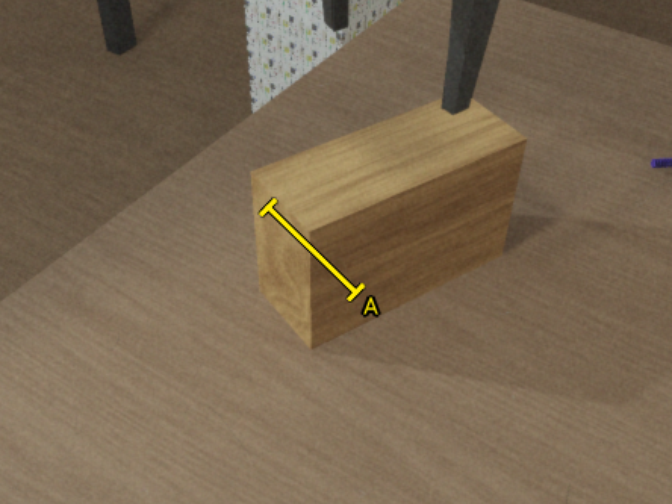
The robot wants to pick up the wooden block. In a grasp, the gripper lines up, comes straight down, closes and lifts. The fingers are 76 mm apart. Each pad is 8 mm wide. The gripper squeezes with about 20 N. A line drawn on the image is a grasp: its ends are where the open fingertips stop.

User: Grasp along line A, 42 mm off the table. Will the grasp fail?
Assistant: No.
